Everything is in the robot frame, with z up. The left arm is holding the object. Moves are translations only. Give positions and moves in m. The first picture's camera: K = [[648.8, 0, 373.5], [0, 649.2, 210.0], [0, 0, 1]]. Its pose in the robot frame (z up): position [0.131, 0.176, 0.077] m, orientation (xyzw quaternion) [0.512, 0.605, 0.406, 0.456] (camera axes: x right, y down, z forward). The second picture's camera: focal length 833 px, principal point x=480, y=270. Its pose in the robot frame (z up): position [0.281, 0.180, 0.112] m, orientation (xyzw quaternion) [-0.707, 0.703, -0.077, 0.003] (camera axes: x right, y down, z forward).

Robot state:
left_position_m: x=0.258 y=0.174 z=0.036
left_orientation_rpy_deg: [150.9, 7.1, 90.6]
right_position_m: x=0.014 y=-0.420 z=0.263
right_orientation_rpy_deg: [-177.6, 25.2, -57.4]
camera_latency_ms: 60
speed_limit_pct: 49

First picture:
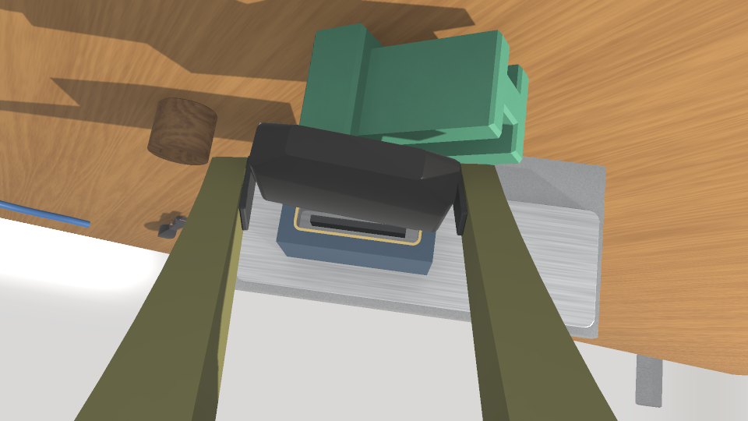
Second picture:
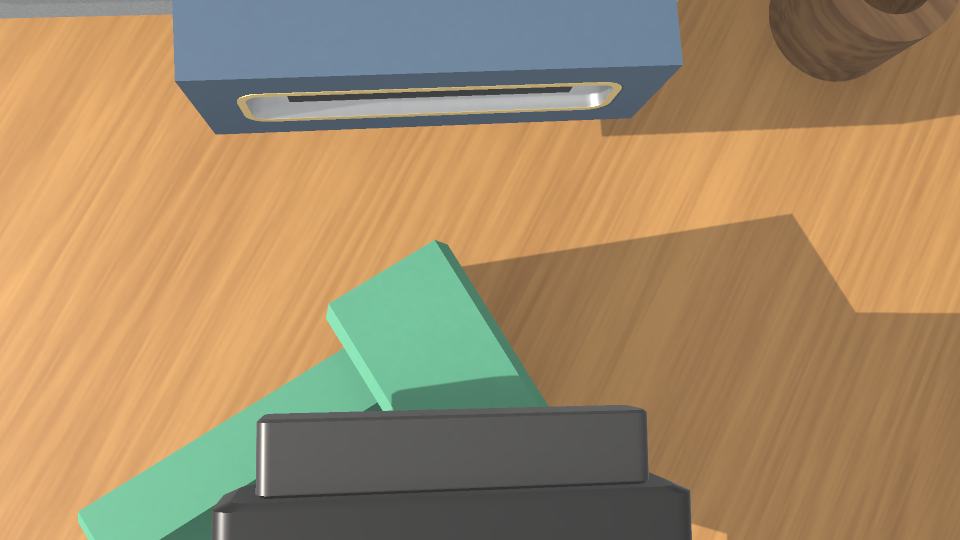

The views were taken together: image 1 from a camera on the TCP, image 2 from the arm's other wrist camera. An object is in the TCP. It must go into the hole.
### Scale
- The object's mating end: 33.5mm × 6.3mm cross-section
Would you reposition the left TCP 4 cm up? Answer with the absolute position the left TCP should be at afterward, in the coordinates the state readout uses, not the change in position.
x=0.258 y=0.174 z=0.076

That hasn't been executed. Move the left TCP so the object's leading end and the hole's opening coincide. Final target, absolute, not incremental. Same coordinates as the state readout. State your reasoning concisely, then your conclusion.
Now at x=0.258 y=0.174 z=0.036
Move by x=0.029 y=0.002 z=-0.003
x: 0.258 + 0.029 = 0.287
y: 0.174 + 0.002 = 0.176
z: 0.036 - 0.003 = 0.033
=> x=0.287 y=0.176 z=0.033
